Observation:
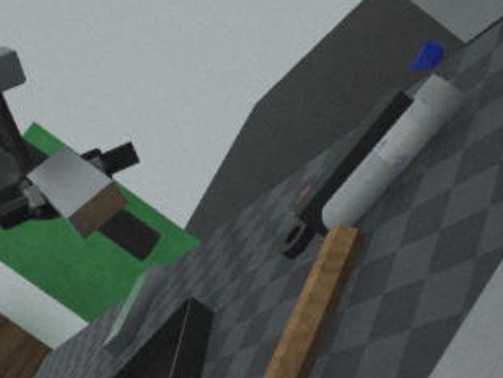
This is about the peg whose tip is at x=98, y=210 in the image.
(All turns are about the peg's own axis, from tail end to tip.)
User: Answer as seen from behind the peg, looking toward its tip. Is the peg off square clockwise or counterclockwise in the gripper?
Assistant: clockwise
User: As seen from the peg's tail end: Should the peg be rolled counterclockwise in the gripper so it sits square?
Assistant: yes
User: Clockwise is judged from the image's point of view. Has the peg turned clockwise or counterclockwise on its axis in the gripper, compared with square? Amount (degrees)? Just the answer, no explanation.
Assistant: 16 degrees counterclockwise
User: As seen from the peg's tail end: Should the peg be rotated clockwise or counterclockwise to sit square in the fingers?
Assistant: counterclockwise
